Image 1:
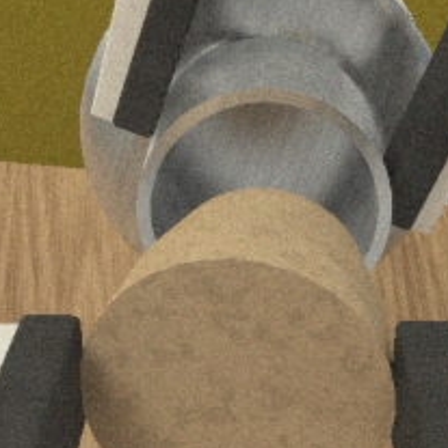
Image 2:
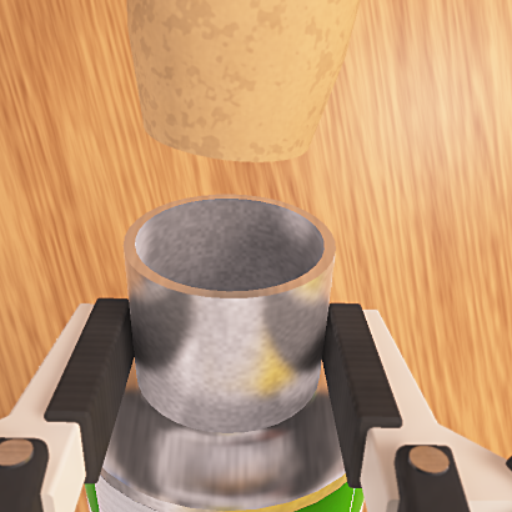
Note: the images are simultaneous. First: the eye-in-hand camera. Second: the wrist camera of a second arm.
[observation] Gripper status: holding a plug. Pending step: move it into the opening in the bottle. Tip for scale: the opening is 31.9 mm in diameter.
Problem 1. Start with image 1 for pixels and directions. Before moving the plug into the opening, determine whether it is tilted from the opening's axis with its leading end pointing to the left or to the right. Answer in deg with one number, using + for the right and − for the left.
6.6

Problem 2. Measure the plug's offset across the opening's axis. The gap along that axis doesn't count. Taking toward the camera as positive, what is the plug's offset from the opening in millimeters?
-2.1 mm

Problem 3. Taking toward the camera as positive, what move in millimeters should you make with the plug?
2.1 mm

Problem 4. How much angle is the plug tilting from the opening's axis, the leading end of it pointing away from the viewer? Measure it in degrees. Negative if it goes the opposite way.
-1.0
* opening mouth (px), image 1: (264, 213)
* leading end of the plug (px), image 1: (264, 282)
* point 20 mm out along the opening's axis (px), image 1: (265, 276)
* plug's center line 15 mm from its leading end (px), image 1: (249, 342)
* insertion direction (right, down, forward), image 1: [-0.01, -0.49, 0.87]
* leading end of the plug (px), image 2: (227, 133)
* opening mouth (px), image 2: (230, 238)
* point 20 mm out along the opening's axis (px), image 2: (231, 122)
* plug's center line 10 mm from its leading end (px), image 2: (235, 66)
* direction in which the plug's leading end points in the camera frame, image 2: [-0.13, 0.85, 0.51]
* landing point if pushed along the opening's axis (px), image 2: (226, 233)
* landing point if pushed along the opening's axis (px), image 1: (263, 227)

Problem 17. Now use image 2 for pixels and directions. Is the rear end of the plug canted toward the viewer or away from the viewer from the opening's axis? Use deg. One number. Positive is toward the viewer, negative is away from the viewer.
-3.2

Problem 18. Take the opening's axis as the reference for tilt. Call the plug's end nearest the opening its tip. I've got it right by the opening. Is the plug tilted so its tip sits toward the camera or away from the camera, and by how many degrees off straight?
Tip toward the camera, 3.2°

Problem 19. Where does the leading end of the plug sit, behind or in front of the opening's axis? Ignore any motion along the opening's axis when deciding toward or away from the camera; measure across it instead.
behind

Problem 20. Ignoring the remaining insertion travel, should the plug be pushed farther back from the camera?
No.
